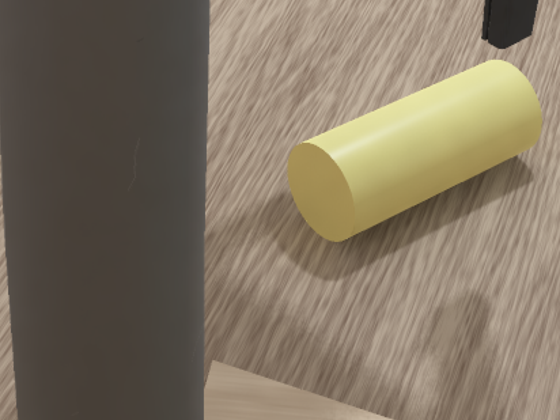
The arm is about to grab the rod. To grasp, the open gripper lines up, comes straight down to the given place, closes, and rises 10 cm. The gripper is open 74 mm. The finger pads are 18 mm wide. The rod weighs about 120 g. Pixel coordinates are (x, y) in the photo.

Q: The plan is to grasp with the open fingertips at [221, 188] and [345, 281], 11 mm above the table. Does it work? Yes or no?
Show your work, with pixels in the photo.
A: Way in: clear.
Between the pads: nothing. They close 11 mm to the side of it.
Answer: No
